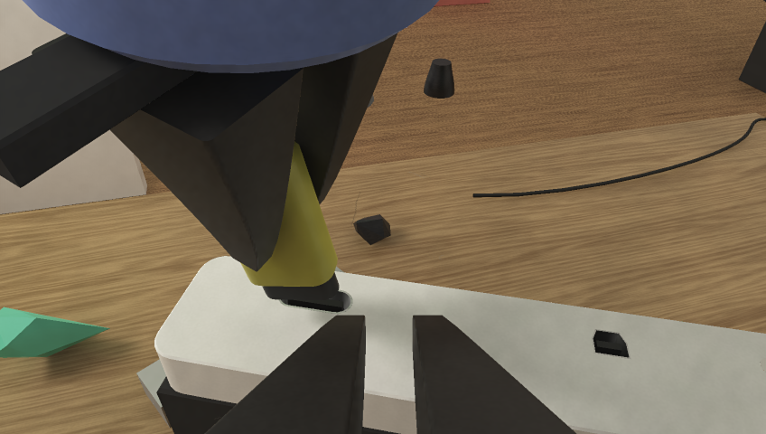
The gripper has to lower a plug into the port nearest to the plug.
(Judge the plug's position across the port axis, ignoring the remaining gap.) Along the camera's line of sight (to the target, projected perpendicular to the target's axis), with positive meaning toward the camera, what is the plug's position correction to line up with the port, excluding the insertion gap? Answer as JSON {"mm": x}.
{"mm": -7.5}
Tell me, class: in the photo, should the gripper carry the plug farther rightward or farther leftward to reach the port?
It should carry it farther rightward.
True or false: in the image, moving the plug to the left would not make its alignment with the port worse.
False
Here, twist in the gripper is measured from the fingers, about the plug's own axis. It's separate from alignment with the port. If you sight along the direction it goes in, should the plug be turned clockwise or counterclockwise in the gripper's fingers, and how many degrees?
Clockwise, 21.4 degrees
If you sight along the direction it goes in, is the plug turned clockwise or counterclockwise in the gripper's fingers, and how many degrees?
Counterclockwise, 21.4 degrees
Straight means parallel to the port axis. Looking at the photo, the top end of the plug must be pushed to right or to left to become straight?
right
